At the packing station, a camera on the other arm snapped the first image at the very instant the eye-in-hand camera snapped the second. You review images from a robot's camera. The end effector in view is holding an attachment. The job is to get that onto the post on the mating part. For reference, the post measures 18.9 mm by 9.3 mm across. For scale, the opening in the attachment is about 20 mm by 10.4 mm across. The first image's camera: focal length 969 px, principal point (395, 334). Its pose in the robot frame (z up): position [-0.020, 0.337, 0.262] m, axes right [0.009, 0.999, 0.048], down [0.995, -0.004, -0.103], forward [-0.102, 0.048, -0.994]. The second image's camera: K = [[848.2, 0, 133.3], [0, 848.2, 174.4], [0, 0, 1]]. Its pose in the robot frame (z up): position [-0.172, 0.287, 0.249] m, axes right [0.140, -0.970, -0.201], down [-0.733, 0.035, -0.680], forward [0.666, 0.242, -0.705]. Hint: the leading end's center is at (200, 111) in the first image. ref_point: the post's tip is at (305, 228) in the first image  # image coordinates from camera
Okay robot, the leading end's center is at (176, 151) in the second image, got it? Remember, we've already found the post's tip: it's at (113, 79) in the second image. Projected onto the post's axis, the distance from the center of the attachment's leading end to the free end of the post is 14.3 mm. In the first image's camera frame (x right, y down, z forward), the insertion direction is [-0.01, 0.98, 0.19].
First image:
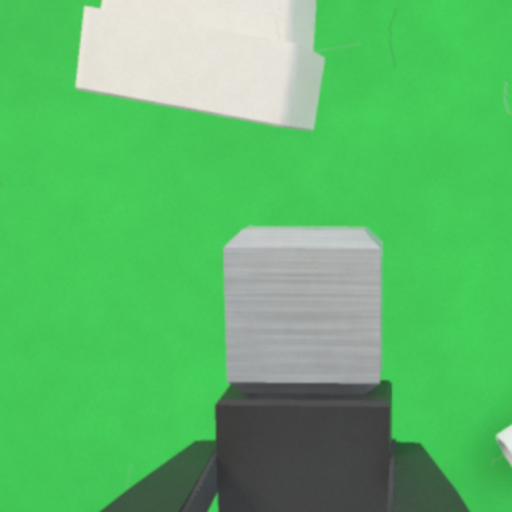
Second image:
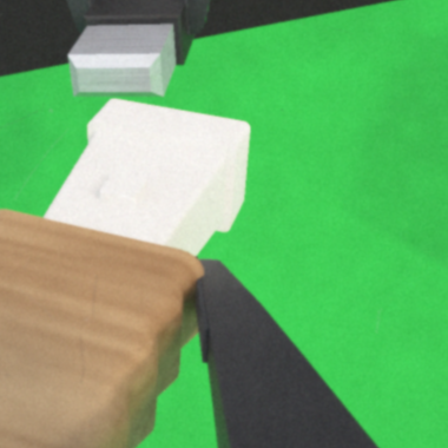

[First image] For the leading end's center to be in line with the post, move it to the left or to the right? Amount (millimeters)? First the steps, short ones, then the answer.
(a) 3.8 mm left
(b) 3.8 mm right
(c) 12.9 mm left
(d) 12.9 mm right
Leading end at (200, 111), post at (305, 228)
Gap along the axis ≈ 14.3 mm
Pushed straight on, it lands at (204, 222)
Its miss has a component of 101.1 px to the left
Scale that way ≈ 7.85 px/mm
Offset = 101.1 / 7.85 = 12.9 mm
=> d
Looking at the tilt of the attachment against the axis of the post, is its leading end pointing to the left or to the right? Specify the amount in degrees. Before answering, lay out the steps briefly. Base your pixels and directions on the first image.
Leading end at (200, 111)
10 mm back along its center line: (211, 32)
If it were straight, that would be at (198, 31)
The difference has a component of 13.4 px to the right
At about 7.95 px/mm, that's 13.4 / 7.95 = 1.7 mm
Its rear end leans asin(1.7 / 10) = 10° that way, so its leading end points to the left
=> 10 degrees left
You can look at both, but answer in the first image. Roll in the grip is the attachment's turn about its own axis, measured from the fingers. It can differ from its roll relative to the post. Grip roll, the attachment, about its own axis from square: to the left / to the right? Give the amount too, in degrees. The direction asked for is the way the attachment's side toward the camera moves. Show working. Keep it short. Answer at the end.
Across its leading end, its midline runs from (101, 93) to (301, 130)
Square in the fingers, that would run from (101, 93) to (301, 130)
So it's rolled about 0°
=> 0 degrees
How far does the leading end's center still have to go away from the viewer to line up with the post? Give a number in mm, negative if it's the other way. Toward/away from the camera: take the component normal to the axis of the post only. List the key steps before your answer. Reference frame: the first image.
The first image: leading end at (200, 111), post at (305, 228)
The second image: leading end at (176, 151), post at (113, 79)
Let g be the gap along the axis, d the offset away from the first image's camera, and s the offset to the right in the first image
s ≈ -12.9 mm
In the first image it looks 15.1 mm out along the axis: 1.0 g + 0.09 d = 15.1
In the second image it looks 16.5 mm across the axis (right is positive): 0.65 d - 0.76 s = 16.5
Solving: g = 14.2 mm, d = 10.3 mm
=> -10.3
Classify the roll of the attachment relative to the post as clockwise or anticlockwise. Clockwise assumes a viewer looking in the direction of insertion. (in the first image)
Clockwise
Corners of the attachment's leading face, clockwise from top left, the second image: (108, 97), (250, 122), (243, 204), (109, 177)
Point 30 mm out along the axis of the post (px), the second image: (76, 151)
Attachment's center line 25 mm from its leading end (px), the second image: (127, 222)
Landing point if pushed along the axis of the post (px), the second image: (187, 117)
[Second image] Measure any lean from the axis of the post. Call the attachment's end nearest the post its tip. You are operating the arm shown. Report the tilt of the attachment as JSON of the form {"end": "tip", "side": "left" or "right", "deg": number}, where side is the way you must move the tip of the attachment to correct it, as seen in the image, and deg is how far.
{"end": "tip", "side": "left", "deg": 9}
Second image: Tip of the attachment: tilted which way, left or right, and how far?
9° to the right
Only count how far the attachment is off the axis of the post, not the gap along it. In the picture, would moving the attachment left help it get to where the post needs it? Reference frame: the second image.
Yes
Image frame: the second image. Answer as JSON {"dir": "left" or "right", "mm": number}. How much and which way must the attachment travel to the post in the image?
{"dir": "left", "mm": 16.5}
